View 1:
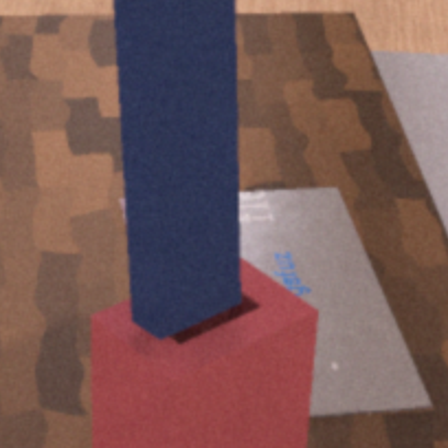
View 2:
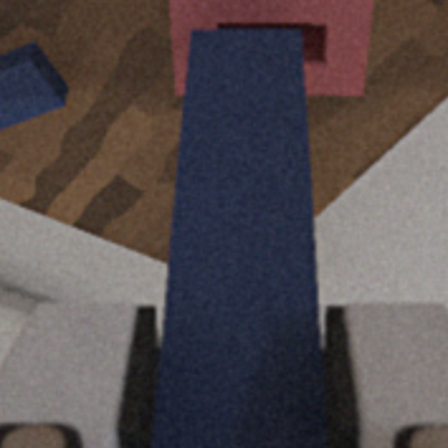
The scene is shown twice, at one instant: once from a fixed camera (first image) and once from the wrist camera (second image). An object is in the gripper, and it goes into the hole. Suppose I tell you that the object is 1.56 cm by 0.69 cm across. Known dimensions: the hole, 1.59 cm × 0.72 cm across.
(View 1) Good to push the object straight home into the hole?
No. Swing the object's rear end 3.6 degrees right and 4.1 degrees to the near side, pivoting on its tip. Shift the object 3 mm right and 2 mm to the far side. Then push it straight in.
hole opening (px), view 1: (205,312)
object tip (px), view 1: (187,312)
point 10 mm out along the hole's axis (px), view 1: (208,258)
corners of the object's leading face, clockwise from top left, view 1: (131,321), (212,285), (241,303), (160,340)
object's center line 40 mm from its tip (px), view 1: (177,64)
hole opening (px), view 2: (270,43)
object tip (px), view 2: (246,48)
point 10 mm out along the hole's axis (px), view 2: (271,88)
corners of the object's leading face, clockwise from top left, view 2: (190,28), (301,29), (299,69), (192,68)
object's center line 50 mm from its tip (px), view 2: (242,312)
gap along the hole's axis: 2 mm
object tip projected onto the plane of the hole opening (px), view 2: (246,42)
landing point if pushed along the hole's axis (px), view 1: (186,320)
